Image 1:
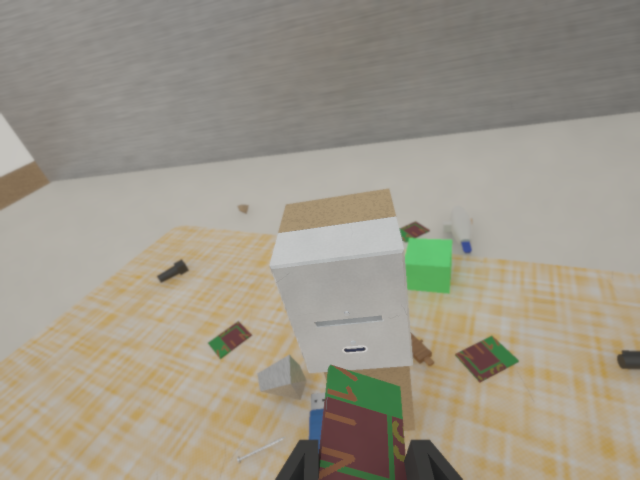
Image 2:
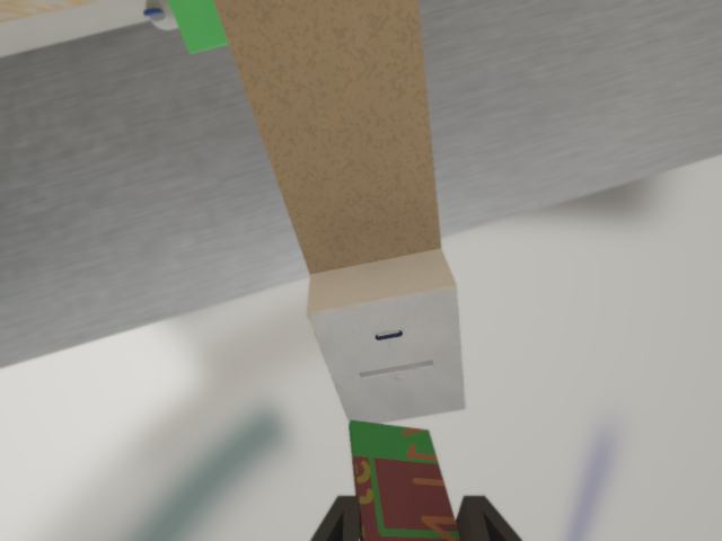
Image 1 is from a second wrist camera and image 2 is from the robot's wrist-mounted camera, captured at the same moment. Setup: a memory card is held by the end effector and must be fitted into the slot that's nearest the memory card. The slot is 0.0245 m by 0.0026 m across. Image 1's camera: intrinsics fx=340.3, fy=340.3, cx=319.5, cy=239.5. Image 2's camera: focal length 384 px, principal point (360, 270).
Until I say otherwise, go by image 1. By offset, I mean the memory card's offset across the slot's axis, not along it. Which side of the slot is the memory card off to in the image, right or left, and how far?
Right, 4.6 mm
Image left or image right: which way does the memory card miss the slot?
Image right
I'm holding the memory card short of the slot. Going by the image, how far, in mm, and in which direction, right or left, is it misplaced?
4.6 mm, right
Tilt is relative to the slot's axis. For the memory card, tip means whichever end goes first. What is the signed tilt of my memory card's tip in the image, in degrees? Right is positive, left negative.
4°
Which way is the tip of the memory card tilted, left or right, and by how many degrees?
Right, 4 degrees
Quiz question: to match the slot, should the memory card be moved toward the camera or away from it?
Toward it
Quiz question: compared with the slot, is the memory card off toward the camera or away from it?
Away from it
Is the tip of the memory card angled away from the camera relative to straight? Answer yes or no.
no
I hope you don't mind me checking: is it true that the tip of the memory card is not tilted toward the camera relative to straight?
No
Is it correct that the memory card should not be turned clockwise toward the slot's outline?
Yes
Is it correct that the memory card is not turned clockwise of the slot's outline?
No
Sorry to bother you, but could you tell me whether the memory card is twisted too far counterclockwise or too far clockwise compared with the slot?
Clockwise
